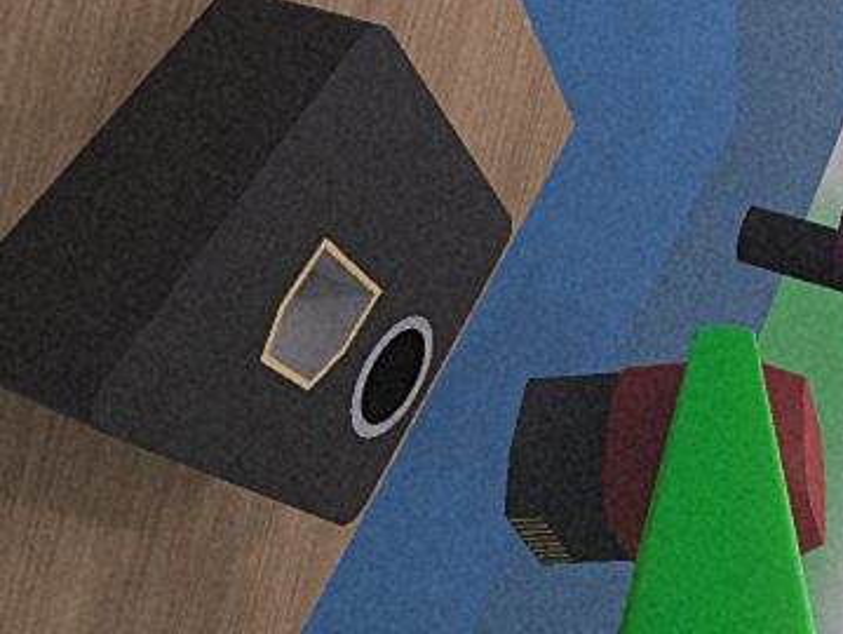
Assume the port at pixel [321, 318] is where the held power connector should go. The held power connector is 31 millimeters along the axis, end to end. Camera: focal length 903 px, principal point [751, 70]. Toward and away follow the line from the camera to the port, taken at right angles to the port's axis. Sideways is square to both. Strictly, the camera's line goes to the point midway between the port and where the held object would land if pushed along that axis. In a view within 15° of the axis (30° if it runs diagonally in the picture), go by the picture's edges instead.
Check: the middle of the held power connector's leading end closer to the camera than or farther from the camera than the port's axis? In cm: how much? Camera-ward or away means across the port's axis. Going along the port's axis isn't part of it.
1.37 cm closer
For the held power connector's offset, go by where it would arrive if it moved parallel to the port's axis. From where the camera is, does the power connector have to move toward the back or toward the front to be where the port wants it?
back
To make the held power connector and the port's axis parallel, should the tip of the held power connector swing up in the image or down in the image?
up
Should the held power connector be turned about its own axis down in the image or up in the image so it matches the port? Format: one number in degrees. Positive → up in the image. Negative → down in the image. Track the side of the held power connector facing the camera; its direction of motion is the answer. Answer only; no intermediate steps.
-14
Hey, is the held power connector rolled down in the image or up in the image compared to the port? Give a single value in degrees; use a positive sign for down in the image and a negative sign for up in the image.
-14
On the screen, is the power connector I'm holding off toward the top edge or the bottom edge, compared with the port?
bottom
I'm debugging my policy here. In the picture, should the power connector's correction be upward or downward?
Upward
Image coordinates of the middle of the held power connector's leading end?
[536, 476]
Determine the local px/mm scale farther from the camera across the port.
4.2
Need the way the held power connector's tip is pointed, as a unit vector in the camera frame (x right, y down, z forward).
[-0.98, 0.12, 0.14]
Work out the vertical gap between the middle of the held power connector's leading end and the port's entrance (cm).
4.28
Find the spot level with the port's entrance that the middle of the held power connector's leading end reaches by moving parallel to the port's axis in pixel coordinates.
[227, 354]
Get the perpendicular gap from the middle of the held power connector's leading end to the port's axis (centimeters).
1.58
